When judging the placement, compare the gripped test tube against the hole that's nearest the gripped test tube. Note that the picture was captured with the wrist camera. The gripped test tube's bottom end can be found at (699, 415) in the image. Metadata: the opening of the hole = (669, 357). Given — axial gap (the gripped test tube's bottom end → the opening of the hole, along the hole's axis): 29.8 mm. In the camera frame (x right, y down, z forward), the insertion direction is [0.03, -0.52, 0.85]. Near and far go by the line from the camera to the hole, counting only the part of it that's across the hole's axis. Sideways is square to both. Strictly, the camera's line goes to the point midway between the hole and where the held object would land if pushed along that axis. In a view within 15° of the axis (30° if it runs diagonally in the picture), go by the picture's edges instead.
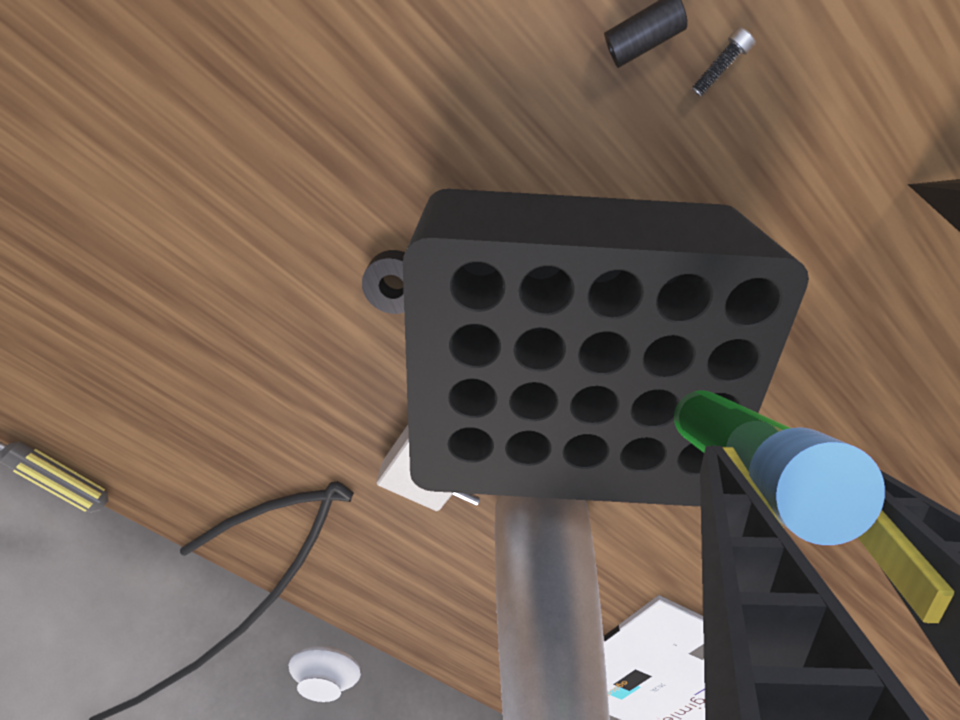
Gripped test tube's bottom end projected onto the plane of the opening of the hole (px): (671, 358)
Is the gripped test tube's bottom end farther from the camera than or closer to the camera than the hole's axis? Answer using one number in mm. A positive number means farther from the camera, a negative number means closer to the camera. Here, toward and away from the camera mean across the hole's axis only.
+1
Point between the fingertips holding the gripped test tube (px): (770, 460)
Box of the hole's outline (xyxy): [644, 336, 694, 377]
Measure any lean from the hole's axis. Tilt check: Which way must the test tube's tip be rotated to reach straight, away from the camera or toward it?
The tip must be rotated 23.0° toward the camera.
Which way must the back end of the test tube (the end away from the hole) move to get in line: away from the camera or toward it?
Away from the camera
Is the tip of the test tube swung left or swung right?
It's swung left.
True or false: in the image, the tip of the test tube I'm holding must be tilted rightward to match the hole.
True
